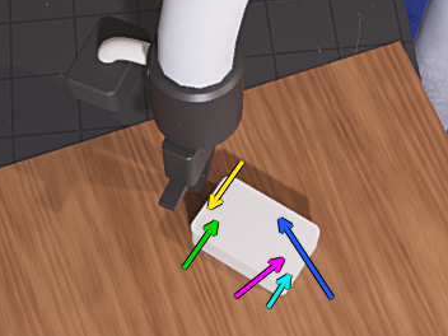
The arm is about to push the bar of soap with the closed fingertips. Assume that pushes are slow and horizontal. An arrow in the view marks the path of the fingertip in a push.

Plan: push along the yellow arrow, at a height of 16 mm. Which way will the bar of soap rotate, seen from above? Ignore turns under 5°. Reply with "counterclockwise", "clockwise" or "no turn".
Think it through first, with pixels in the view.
The push goes from (241, 162) to (210, 207).
In the view, it goes mostly down.
The center of mass is at (254, 235).
The push's line passes left of the center of mass.
Pushing down, left of the center of mass, turns it counterclockwise.
Answer: counterclockwise
